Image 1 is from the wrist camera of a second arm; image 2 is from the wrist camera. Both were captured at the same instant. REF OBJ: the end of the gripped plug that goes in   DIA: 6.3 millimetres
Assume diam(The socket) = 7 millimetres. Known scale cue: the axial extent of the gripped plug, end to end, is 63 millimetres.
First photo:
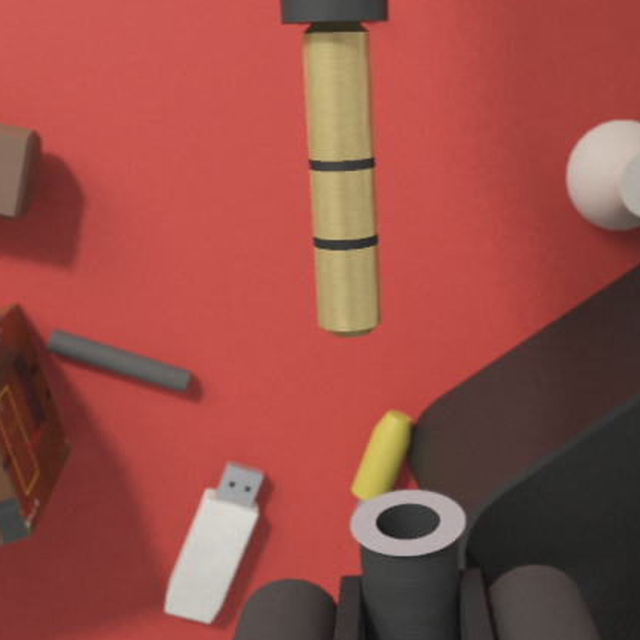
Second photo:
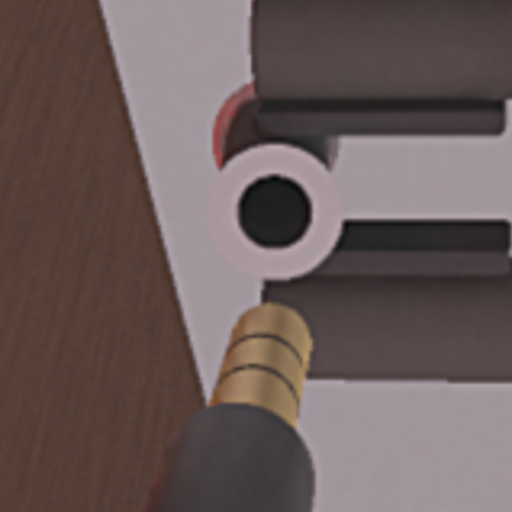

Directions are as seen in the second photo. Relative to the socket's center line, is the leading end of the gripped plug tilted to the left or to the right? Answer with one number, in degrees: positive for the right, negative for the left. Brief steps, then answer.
Leading end at (271, 339)
30 mm back along its center line: (237, 478)
If it were straight, that would be at (269, 482)
The difference has a component of 31.6 px to the left
At about 15.65 px/mm, that's 31.6 / 15.65 = 2.0 mm
Its rear end leans asin(2.0 / 30) = 4° that way, so its leading end points to the right
So: 4
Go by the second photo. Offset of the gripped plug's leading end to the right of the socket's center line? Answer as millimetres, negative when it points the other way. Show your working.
Leading end at (271, 339), socket at (274, 212)
Gap along the axis ≈ 22.1 mm
Pushed straight in, it lands at (272, 265)
Its miss has a component of 2.3 px to the left
Scale that way ≈ 10.97 px/mm
Offset = 2.3 / 10.97 = 0.2 mm
So: -0.2
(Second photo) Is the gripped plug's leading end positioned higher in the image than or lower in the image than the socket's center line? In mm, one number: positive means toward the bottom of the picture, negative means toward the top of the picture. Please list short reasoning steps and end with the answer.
Leading end at (271, 339), socket at (274, 212)
Gap along the axis ≈ 22.1 mm
Pushed straight in, it lands at (272, 265)
Its miss has a component of 53.3 px toward the bottom of the picture
Scale that way ≈ 10.83 px/mm
Offset = 53.3 / 10.83 = 4.9 mm
So: 4.9
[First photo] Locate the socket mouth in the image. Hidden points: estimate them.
(407, 521)
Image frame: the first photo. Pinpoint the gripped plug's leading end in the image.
(350, 330)
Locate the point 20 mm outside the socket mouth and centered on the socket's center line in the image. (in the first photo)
(400, 349)
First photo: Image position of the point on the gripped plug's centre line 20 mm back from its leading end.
(340, 130)
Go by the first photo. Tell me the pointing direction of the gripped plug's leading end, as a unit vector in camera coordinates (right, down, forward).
[0.03, 0.97, 0.23]
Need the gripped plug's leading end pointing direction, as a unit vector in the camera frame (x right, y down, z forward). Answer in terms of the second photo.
[0.10, -0.05, 0.99]
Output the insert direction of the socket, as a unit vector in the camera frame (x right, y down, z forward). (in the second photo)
[0.03, -0.06, 1.00]
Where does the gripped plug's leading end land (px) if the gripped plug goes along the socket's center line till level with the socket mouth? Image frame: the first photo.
(362, 521)
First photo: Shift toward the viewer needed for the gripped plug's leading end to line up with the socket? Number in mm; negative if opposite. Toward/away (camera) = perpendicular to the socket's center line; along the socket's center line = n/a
0.5
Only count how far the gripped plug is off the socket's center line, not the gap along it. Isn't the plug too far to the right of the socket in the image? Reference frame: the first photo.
No
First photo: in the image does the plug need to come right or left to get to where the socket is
right
